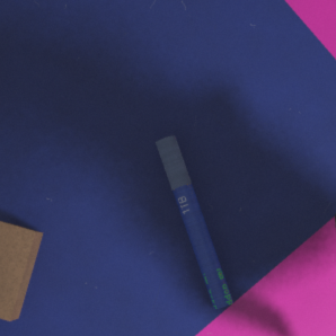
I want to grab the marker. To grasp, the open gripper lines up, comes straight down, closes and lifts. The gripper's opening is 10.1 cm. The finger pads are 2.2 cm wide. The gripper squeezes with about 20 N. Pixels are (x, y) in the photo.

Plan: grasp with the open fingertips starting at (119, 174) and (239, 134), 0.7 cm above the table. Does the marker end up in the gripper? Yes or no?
Yes
